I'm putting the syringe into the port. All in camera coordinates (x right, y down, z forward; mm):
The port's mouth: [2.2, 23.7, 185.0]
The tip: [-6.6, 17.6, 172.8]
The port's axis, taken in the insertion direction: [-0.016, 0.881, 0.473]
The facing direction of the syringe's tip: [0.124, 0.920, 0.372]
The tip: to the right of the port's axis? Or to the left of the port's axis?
Left
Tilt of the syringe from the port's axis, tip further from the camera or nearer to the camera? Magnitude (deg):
Nearer, 6°
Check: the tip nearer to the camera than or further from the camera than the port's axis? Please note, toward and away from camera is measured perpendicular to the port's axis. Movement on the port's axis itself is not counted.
Nearer
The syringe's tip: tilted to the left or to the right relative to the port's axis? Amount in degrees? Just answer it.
Right, 8°
